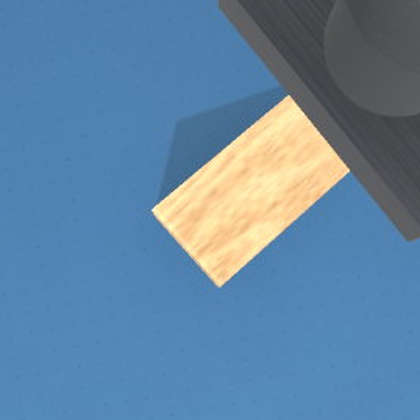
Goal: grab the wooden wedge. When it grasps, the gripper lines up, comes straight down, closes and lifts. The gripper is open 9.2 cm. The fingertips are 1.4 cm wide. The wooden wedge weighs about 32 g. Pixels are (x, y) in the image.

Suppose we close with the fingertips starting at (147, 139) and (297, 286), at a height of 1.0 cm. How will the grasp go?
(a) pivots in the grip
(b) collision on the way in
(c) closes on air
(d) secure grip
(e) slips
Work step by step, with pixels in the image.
Way in: clear.
The fingers overlap it by 1.2 cm from their tips.
Width at the pads: 4.4 cm
Once gripped, the pads press on it head-on.
Weight: about 32 g
Center of mass: (239, 203), 0.9 cm horizontally from the middle of where it's gripped
The pads can hold that.
Answer: d
